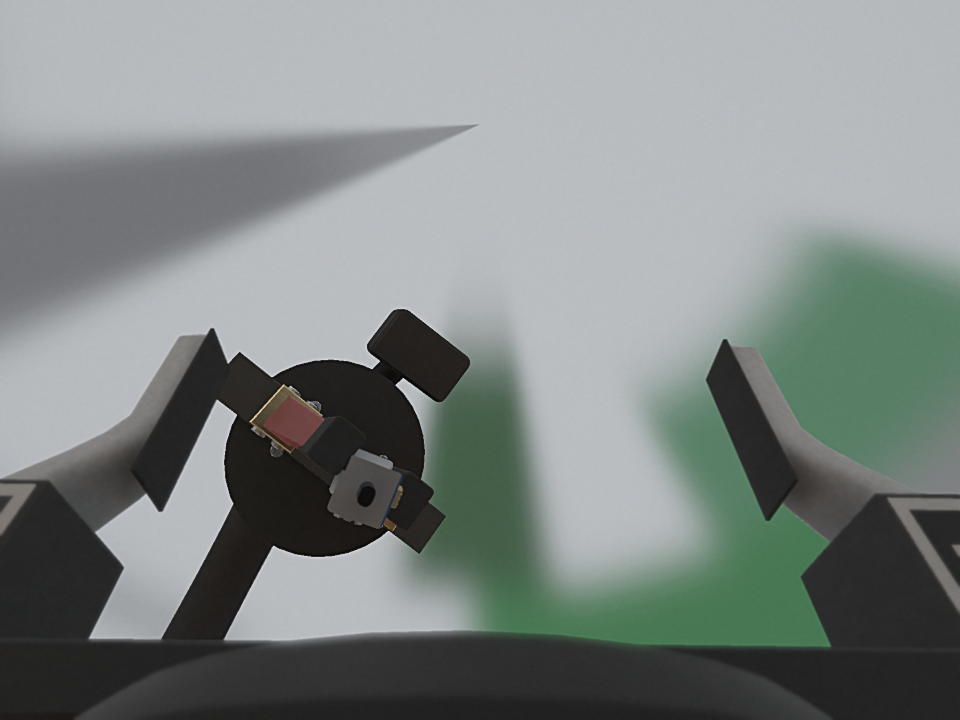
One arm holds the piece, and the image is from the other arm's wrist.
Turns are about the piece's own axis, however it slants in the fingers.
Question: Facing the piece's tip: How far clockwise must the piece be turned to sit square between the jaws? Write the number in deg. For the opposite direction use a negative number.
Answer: +17
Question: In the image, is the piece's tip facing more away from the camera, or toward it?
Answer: Toward
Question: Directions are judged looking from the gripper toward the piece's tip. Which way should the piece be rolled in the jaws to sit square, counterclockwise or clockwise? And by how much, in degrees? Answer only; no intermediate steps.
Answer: Counterclockwise, 17 degrees
